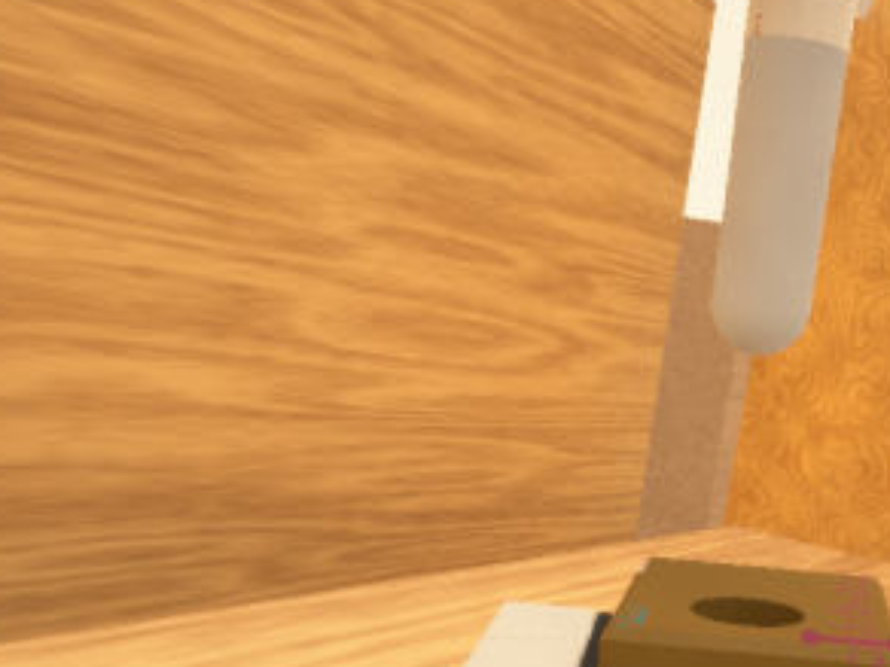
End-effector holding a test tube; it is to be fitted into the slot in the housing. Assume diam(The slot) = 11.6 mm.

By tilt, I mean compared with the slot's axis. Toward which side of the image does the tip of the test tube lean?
Left

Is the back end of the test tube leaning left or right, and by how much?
Right, 3°

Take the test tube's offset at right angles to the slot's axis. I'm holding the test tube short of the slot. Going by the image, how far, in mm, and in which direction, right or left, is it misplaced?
1.6 mm, left
